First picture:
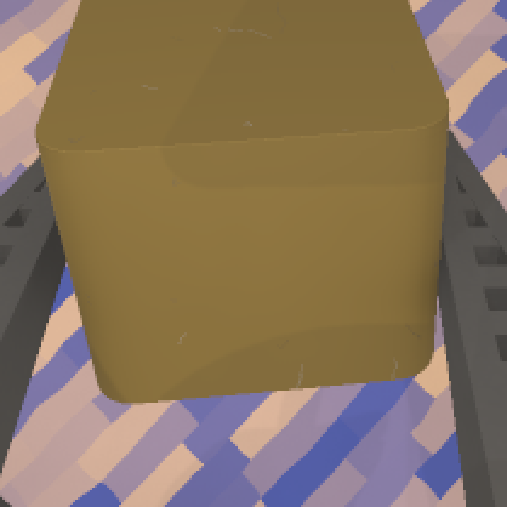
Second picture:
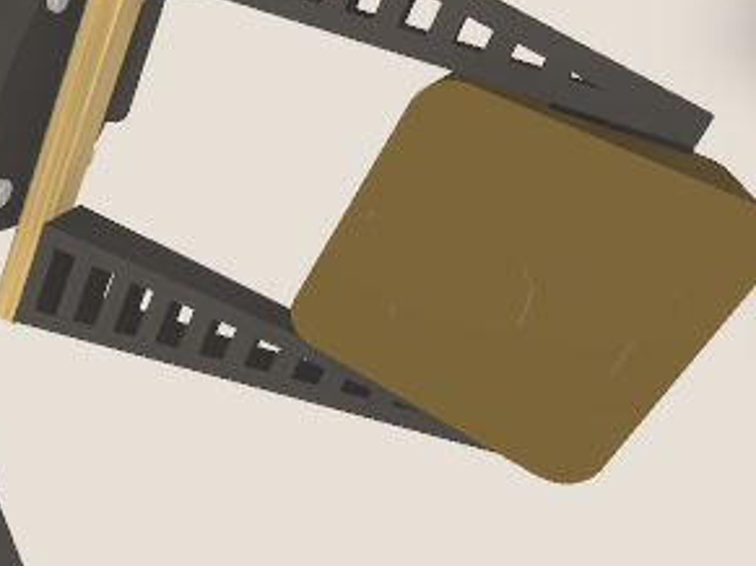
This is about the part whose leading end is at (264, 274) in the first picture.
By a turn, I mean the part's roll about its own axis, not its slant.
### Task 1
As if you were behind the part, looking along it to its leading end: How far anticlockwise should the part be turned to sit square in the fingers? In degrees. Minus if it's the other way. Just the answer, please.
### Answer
-5

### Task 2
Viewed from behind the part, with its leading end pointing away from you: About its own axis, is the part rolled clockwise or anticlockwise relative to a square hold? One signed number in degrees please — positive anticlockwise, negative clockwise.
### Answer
+5
